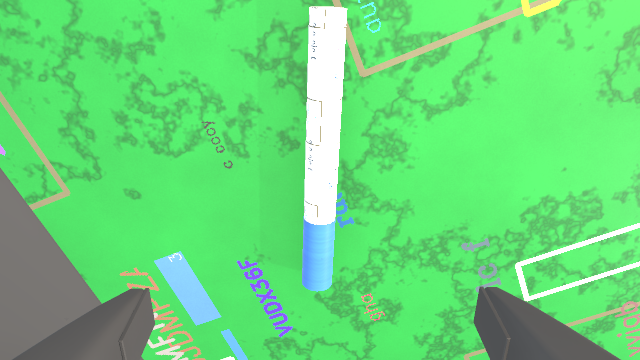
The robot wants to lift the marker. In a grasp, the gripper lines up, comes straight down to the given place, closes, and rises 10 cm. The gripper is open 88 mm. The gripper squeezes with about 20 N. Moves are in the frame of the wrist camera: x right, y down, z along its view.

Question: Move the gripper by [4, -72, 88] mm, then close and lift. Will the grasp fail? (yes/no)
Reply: no

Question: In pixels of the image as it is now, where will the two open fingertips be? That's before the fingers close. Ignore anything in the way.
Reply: [228, 96] and [420, 96]

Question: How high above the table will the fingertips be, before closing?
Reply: 6 mm
